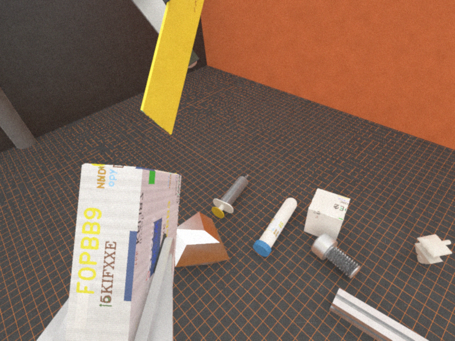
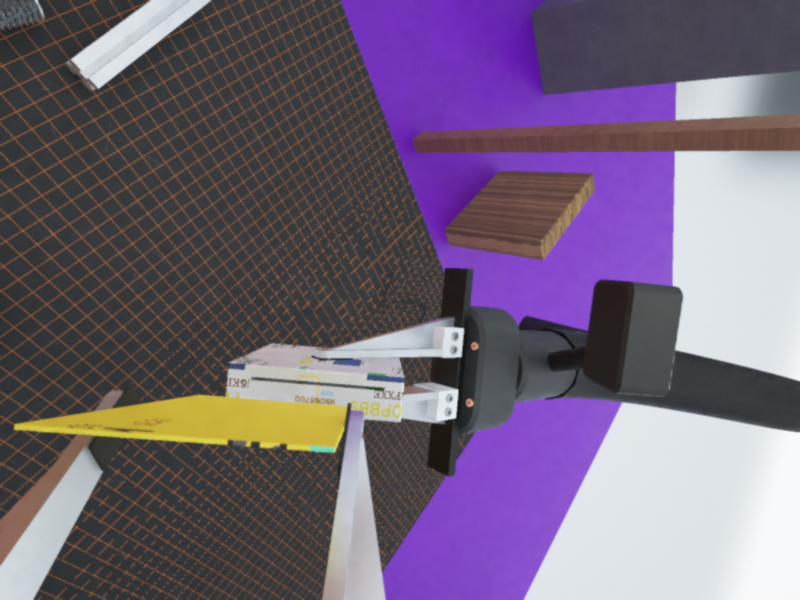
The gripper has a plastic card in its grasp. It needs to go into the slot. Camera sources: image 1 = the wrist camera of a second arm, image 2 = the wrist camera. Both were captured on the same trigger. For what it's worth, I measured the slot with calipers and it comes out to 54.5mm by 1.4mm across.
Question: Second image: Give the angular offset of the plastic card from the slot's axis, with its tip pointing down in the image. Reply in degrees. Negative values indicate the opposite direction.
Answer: 9.0

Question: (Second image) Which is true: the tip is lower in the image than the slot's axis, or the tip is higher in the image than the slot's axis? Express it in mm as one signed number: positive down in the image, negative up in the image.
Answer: 2.0

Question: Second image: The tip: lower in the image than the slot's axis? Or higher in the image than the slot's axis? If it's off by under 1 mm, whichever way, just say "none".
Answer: lower

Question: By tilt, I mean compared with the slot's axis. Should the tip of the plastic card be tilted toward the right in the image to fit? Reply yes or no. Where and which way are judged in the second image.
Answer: yes

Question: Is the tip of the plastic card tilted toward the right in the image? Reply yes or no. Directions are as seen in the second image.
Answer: no
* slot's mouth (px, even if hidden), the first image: [155, 171]
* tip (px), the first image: [159, 125]
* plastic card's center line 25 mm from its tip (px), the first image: [171, 75]
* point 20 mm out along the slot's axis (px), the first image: [159, 126]
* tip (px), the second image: [276, 402]
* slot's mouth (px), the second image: [318, 383]
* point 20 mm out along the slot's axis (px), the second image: [310, 394]
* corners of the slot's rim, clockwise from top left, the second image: [253, 376], [382, 387], [382, 390], [252, 380]
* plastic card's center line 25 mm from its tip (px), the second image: [260, 408]
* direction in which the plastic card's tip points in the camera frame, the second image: [-0.07, 0.15, 0.99]
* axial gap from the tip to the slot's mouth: 23.0 mm
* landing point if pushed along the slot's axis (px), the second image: [289, 389]
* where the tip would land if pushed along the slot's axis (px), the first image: [155, 171]
